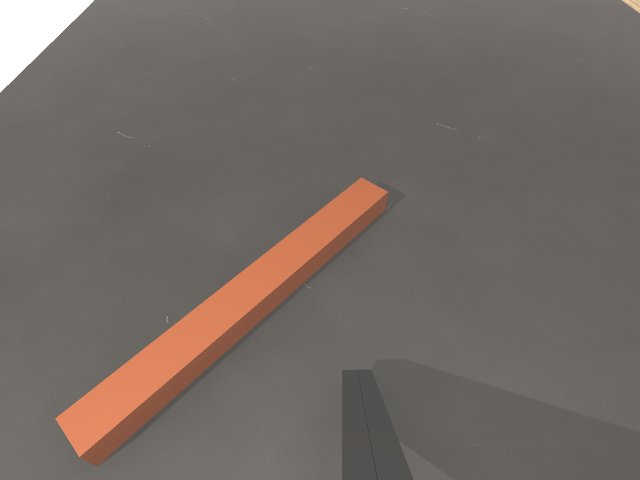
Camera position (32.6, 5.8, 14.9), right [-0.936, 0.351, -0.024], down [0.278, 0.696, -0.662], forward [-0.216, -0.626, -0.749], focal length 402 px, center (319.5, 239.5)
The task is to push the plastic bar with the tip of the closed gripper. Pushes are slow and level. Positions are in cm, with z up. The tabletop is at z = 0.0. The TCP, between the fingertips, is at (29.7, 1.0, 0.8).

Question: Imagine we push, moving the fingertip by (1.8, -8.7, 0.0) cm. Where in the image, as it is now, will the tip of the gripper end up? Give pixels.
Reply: (248, 232)

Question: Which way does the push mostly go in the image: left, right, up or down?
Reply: up

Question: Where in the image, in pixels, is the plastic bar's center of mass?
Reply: (258, 290)

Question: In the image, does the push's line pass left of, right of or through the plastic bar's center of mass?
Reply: Right of it

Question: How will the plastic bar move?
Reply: It slides, and turns counterclockwise by about 25° (seen from above).

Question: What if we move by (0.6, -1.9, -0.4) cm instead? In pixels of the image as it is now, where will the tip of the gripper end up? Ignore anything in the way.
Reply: (322, 351)

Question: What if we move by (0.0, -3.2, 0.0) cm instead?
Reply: (324, 314)

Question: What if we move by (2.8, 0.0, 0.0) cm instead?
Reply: (279, 417)

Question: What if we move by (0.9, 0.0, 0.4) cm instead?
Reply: (334, 391)
